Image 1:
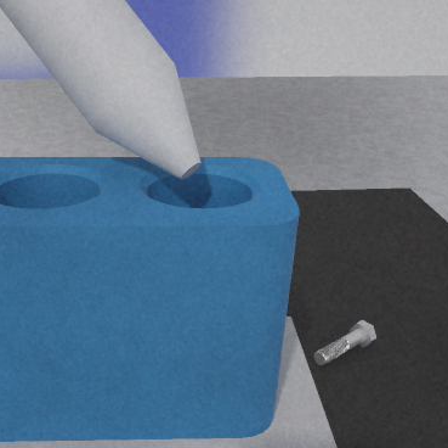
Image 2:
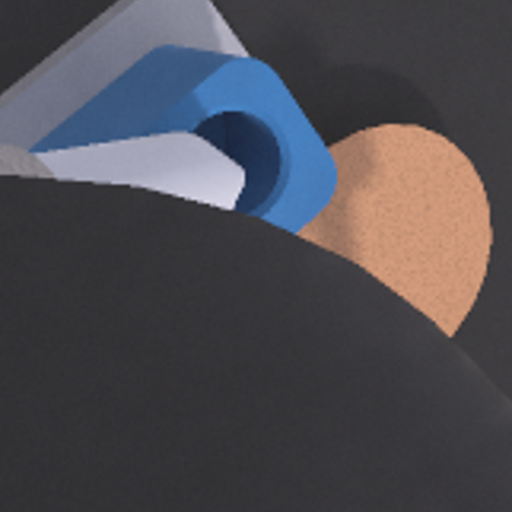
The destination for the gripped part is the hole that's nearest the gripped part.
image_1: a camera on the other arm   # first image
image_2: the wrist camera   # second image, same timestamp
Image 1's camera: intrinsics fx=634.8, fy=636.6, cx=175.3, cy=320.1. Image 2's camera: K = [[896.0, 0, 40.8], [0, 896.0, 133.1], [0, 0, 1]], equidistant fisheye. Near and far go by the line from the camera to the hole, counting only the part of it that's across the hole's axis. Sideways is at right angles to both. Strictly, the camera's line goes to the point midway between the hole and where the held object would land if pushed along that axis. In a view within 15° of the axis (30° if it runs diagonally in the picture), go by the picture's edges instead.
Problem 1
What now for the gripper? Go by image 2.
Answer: Tilt the gripped part's rear end 19° toward the top of the picture and 48° further from the camera, pivoting on its tip. Shift the gripped part 2.5 mm toward the top of the picture and 0.6 mm further from the camera. Then push it straight in.
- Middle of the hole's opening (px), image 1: (199, 184)
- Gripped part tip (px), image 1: (190, 171)
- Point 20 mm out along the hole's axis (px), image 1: (202, 107)
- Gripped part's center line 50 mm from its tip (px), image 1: (76, 23)
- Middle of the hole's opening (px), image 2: (234, 166)
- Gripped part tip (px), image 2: (233, 177)
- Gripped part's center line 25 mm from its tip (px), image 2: (179, 190)
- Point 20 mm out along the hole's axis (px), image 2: (264, 181)
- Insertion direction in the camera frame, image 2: [-0.16, -0.14, 0.98]
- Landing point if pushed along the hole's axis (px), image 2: (227, 174)
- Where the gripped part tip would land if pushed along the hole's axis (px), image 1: (190, 185)
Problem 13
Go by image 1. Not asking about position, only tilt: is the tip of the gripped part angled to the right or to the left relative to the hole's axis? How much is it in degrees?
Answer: Right, 39°
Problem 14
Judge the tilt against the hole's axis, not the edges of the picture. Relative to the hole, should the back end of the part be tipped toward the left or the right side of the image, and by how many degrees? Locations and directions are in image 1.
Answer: Toward the right side, 39 degrees
